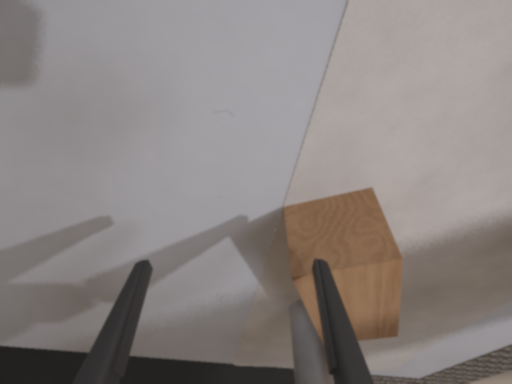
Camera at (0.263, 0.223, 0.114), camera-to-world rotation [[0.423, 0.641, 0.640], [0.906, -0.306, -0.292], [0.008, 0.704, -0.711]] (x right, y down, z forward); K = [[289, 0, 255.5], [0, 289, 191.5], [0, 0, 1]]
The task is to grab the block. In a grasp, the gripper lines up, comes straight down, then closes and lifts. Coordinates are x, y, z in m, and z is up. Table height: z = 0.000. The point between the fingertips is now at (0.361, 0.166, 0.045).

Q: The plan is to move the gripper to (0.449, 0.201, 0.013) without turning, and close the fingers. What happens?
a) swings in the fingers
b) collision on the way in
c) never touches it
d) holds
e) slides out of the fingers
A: d

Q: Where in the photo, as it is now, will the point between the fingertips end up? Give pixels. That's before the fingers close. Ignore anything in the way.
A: (339, 271)
